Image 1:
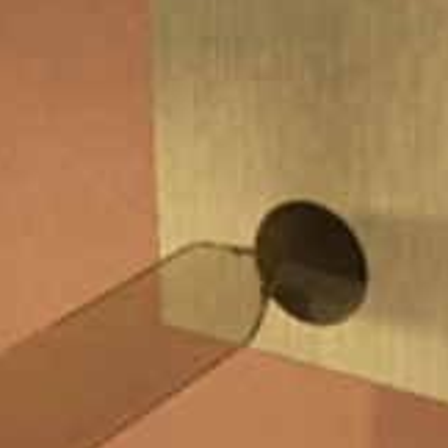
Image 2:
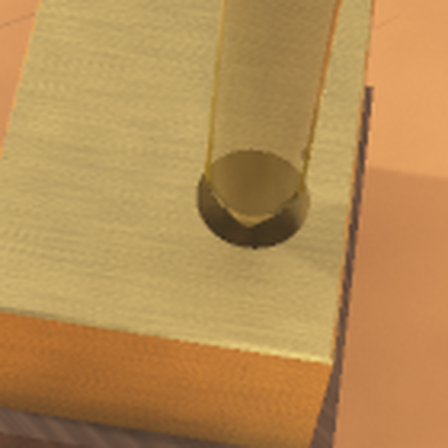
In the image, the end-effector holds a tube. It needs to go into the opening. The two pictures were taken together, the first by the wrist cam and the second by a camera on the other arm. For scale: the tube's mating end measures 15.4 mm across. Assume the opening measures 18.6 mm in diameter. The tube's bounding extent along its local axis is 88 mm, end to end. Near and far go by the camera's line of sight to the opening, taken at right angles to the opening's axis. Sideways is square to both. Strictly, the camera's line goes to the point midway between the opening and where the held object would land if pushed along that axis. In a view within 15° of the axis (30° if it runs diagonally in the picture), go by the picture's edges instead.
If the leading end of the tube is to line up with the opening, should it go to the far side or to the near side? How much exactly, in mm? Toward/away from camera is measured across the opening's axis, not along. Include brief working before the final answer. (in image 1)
Image 1: tip at [269, 261], opening at [309, 264]
Image 2: tip at [248, 216], opening at [253, 198]
Let g be the gap along the axis, d the offset away from image 1's camera, and s the offset downward in image 1
s ≈ -3.3 mm
In image 1 it looks 4.5 mm out along the axis: 0.61 g + 0.79 d + 0.01 s = 4.5
In image 2 it looks -2.9 mm out along the axis: 0.5 g - 0.68 d + 0.54 s = -2.9
Solving: g = 2.7 mm, d = 3.6 mm
=> 3.6 mm to the near side

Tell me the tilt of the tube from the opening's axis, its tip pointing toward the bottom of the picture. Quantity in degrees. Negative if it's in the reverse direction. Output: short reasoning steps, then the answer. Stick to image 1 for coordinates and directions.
Tip at [269, 261]
50 mm back along its center line: [35, 410]
If it were straight, that would be at [35, 410]
The difference has a component of 0.0 px toward the top of the picture
At about 8.74 px/mm, that's 0.0 / 8.74 = 0.0 mm
Its tail end leans asin(0.0 / 50) = 0° that way
=> 0

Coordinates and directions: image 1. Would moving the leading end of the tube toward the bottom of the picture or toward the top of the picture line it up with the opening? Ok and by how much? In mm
3.3 mm down
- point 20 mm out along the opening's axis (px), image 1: [229, 316]
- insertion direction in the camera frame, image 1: [0.56, -0.44, 0.70]
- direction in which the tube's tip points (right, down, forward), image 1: [0.56, -0.44, 0.70]
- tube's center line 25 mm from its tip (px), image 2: [261, 132]
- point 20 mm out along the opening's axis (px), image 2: [263, 132]
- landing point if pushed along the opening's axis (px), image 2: [247, 224]
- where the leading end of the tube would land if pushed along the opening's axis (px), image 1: [279, 255]

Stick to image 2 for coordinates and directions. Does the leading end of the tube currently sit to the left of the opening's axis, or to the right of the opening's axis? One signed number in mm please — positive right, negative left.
-0.3

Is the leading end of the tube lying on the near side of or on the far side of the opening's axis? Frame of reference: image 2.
near side

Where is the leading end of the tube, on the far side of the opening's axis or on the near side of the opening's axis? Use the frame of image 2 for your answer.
near side
